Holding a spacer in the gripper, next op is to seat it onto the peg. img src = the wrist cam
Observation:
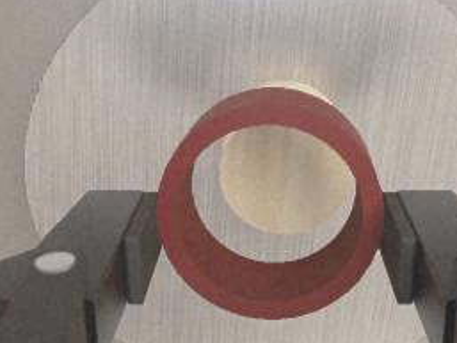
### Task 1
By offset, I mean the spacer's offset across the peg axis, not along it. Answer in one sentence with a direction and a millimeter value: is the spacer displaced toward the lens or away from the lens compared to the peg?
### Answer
It is displaced 2 mm toward the lens.

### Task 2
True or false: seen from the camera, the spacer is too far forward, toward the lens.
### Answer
True

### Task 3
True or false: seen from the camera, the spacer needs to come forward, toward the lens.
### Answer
False

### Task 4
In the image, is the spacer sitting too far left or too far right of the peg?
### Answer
Left

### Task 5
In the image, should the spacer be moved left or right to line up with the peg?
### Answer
Right

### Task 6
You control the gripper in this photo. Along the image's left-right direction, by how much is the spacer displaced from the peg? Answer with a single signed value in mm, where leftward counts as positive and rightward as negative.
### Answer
+2 mm

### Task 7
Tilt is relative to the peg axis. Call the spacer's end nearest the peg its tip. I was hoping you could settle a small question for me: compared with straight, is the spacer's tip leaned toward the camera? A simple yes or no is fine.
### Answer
No

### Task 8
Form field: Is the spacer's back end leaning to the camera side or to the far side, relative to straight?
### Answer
The back end leans 7° to the camera side.

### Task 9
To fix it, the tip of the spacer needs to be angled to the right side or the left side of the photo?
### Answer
It needs to be angled to the left side.

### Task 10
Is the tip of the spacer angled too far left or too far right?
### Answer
Too far right
